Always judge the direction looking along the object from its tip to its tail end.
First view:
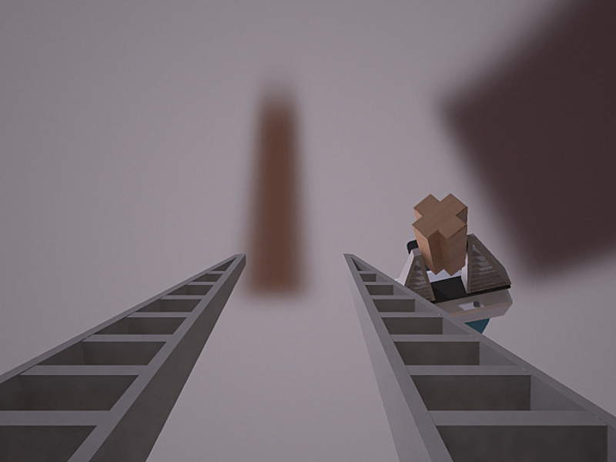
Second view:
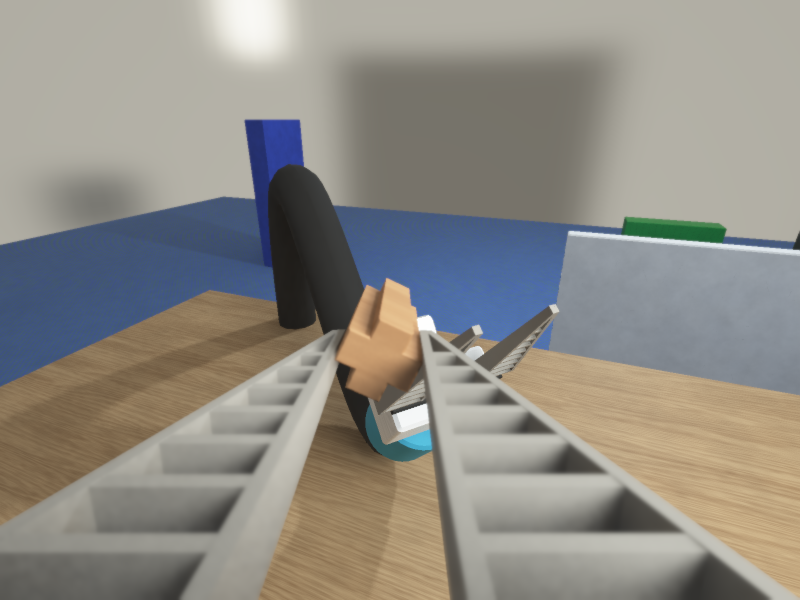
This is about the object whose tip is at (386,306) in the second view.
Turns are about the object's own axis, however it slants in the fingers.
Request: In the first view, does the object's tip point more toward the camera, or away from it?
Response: Toward
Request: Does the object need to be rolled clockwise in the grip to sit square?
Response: Yes
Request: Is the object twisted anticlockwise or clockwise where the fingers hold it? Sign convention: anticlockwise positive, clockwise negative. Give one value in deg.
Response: +26
